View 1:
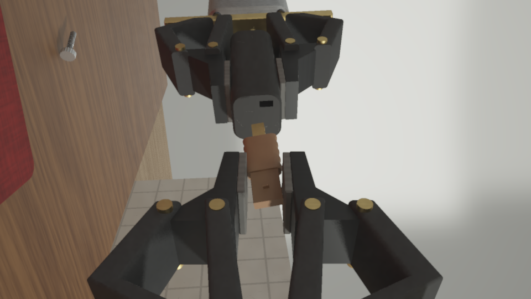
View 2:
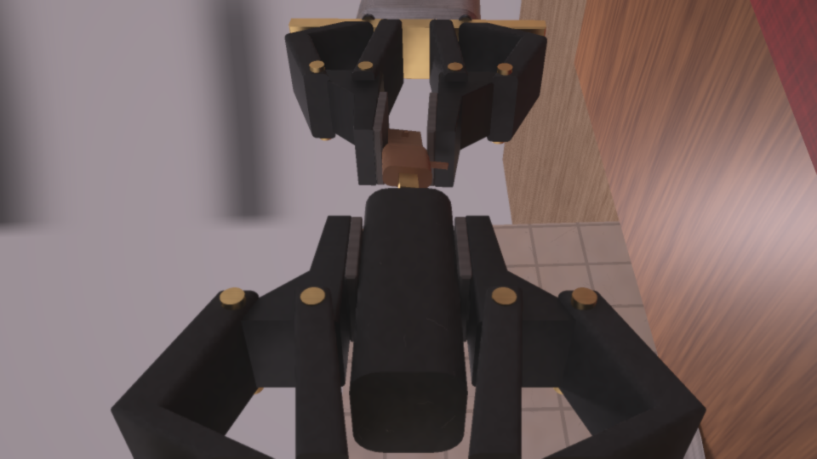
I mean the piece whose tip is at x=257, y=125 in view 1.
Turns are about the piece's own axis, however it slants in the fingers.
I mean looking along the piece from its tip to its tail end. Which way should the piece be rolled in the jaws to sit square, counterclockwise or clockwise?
Counterclockwise
